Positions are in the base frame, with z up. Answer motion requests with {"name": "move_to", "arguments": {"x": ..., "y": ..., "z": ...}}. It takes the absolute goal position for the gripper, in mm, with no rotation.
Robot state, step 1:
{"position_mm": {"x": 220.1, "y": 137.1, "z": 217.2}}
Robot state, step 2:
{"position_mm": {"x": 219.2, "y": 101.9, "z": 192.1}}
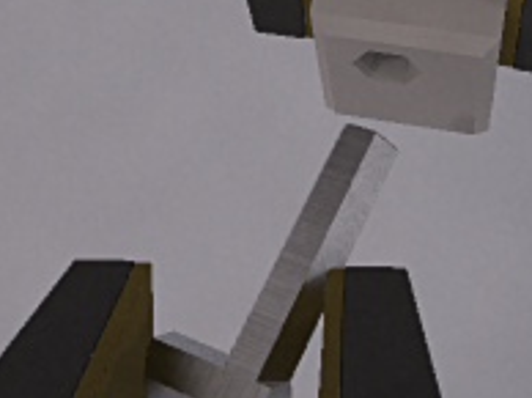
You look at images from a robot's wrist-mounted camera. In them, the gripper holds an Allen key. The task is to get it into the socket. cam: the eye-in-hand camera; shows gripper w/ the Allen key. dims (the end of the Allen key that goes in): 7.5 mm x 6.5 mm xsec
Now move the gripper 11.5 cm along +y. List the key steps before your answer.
Now at {"x": 219.2, "y": 101.9, "z": 192.1}
Move by {"x": 0.0, "y": 115.0, "z": 0.0}
x: 219.2 + 0.0 = 219.2
y: 101.9 + 115.0 = 216.9
z: 192.1 + 0.0 = 192.1
So: {"name": "move_to", "arguments": {"x": 219.2, "y": 216.9, "z": 192.1}}

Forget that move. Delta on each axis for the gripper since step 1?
{"x": -0.9, "y": -35.2, "z": -25.1}
